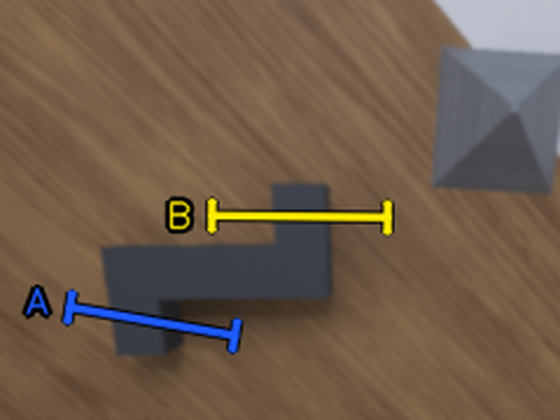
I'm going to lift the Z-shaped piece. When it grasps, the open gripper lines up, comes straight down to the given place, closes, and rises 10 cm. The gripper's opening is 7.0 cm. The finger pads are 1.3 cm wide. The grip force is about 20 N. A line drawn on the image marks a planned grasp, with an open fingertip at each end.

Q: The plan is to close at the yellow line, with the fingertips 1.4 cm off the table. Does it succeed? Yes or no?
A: Yes
